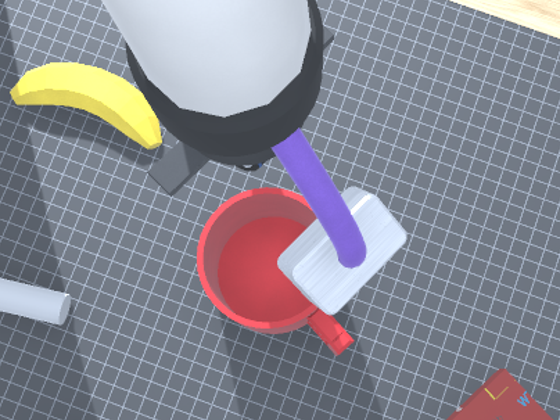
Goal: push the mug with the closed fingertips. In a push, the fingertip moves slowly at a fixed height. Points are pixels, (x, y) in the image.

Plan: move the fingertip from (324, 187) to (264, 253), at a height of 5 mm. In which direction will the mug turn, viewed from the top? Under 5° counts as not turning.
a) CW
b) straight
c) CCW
c
